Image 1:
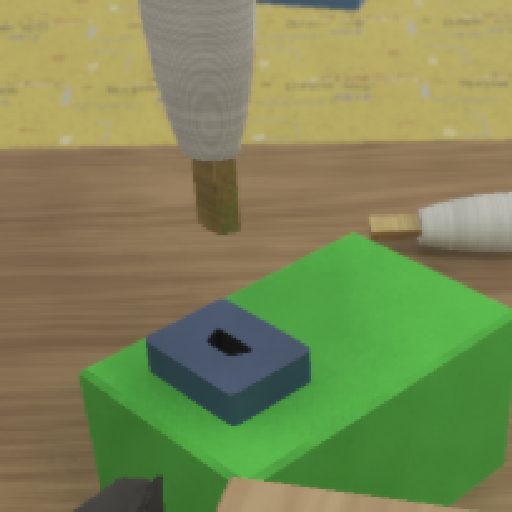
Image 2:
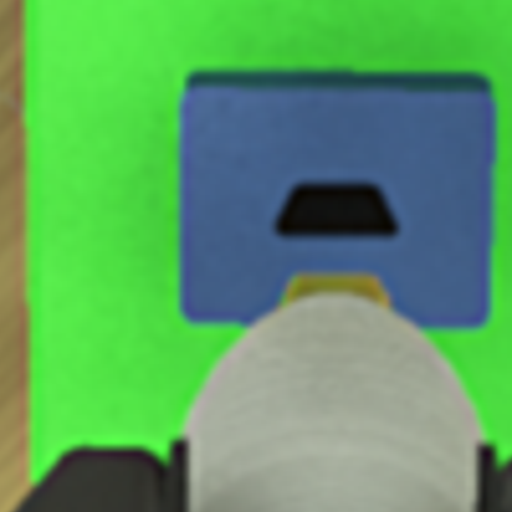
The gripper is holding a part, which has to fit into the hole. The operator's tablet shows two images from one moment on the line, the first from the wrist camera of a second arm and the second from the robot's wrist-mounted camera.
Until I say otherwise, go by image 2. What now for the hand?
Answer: It's lined up and straight, so push it straight in.
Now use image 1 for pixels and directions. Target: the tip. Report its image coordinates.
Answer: (216, 226)
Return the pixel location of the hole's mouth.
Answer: (227, 343)
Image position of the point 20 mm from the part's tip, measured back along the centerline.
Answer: (205, 99)
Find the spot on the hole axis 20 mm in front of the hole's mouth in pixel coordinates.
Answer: (217, 235)
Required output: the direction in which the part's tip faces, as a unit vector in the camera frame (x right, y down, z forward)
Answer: [0.00, 0.77, 0.63]
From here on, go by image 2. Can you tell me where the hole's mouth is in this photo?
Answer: (336, 210)
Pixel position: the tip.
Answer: (335, 296)
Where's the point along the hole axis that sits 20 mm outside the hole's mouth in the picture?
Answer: (335, 289)
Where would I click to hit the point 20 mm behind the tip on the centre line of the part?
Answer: (333, 393)
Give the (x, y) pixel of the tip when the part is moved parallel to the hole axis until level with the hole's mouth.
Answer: (336, 210)
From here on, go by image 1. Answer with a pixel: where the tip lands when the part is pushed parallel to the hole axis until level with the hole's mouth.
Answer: (227, 343)
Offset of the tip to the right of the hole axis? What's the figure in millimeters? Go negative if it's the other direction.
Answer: 0.0
